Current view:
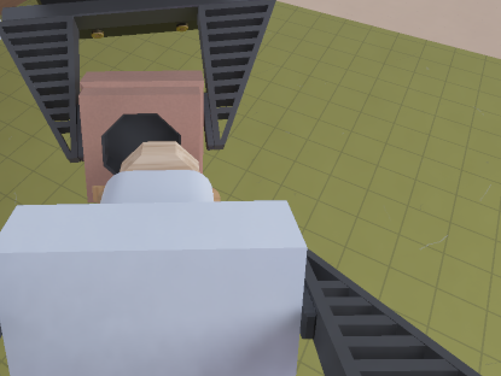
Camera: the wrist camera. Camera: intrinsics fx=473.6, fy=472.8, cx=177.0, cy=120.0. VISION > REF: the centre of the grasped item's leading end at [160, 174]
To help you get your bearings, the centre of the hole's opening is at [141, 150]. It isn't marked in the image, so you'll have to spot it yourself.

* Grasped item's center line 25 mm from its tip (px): [157, 220]
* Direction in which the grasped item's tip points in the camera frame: [0.00, -0.34, 0.94]
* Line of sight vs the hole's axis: 24°
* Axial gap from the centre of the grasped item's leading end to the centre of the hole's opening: 6.1 mm
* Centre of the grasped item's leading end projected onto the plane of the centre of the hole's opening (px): [161, 165]
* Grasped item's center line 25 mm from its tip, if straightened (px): [157, 220]
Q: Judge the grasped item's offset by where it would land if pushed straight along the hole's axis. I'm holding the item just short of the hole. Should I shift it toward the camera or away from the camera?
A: I should shift it toward the camera.
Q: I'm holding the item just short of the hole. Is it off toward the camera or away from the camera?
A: It's off away from the camera.
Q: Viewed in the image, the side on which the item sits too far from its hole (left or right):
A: Right
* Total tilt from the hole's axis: 0°
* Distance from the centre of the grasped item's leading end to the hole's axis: 7.7 mm
